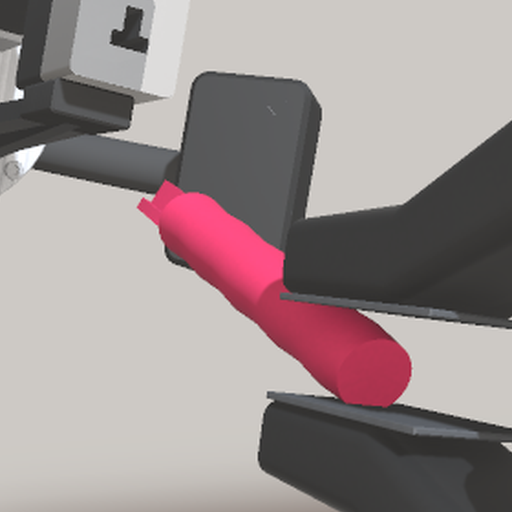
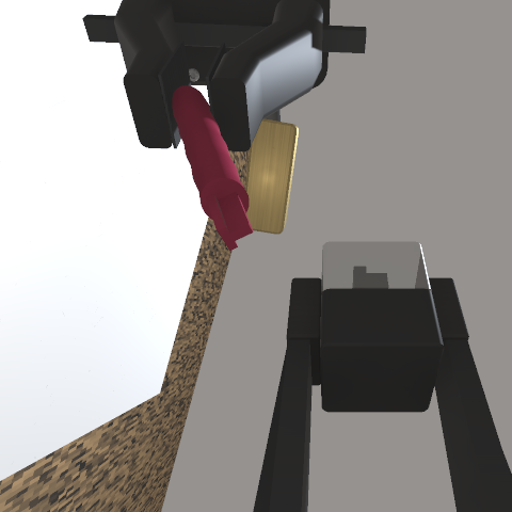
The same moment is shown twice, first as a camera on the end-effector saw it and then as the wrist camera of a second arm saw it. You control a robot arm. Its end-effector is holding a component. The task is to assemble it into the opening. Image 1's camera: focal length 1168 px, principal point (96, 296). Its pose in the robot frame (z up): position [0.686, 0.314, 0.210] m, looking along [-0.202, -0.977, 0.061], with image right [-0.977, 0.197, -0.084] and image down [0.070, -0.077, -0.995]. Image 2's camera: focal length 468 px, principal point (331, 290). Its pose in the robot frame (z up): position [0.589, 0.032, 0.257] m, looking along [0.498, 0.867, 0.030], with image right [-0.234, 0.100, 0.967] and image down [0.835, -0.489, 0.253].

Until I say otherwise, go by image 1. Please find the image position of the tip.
(160, 199)
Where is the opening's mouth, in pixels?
(131, 28)
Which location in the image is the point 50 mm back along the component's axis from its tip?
(312, 324)
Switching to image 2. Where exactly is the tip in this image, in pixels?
(237, 234)
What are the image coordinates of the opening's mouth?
(369, 278)
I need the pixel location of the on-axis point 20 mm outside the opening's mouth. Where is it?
(364, 225)
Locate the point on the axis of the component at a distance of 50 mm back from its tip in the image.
(198, 127)
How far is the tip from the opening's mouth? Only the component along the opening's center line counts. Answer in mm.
4.3 mm
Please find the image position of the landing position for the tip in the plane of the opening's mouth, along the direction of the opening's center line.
(234, 247)
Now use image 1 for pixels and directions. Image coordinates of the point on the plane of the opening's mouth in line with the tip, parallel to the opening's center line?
(148, 199)
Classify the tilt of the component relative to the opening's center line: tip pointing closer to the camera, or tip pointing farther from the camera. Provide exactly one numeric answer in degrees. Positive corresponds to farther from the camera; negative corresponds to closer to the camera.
5.1
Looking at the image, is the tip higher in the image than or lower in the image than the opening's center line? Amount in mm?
lower, 29.4 mm
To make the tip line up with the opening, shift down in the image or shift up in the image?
up
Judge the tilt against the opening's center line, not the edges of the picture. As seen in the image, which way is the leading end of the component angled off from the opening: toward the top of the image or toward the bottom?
top
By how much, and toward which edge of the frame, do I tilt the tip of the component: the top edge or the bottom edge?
20.2° toward the bottom edge
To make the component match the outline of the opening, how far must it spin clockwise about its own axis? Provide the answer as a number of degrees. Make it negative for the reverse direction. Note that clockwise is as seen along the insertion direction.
-16.3
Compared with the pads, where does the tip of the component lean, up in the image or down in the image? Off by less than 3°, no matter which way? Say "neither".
up
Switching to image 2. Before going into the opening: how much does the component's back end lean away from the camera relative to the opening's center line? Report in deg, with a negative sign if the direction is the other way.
-1.1
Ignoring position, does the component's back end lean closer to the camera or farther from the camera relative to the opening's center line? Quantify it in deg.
closer, 1.1°
